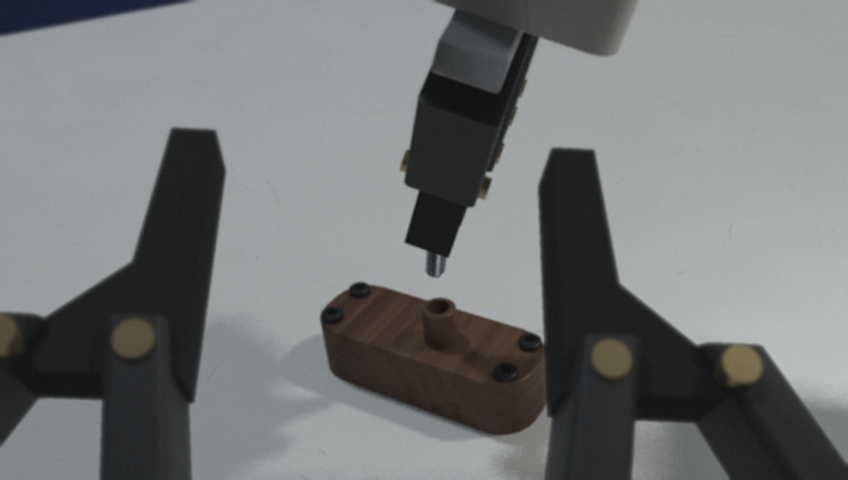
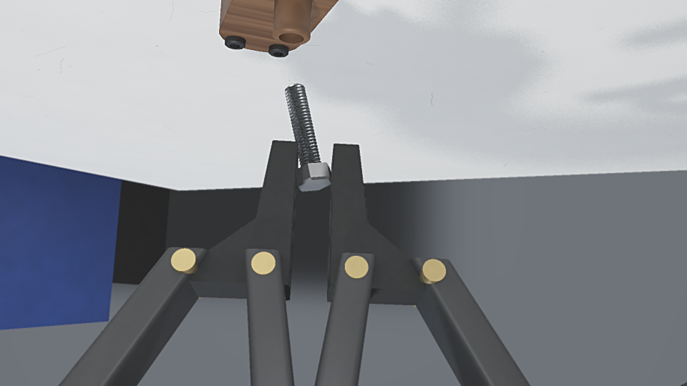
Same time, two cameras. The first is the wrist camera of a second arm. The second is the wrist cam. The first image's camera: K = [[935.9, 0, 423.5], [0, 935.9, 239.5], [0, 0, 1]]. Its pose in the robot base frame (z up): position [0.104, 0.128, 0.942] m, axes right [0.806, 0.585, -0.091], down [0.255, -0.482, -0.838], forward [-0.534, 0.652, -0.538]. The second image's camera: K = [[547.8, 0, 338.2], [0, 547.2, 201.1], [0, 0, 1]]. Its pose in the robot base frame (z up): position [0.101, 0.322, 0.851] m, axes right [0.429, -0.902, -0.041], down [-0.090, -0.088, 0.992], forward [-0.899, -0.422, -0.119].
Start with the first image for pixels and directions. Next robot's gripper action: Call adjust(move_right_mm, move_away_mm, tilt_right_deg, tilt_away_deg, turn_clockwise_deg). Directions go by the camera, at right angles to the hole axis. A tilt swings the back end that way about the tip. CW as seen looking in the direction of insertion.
adjust(-0.2, 1.5, -6, 17, 0)
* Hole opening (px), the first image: x=438, y=307
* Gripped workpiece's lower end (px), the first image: x=435, y=270
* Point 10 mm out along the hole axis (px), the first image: x=435, y=275
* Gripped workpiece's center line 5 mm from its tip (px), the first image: x=436, y=257
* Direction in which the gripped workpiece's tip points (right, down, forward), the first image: [-0.04, 0.66, 0.75]
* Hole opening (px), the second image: x=291, y=38
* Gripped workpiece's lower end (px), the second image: x=294, y=88
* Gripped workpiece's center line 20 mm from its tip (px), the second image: x=311, y=165
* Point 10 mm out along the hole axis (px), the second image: x=289, y=78
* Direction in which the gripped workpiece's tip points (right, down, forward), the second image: [-0.21, -0.93, 0.29]
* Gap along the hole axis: 0.0126 m
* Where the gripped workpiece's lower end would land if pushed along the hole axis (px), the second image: x=297, y=37
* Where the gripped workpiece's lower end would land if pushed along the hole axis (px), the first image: x=439, y=310
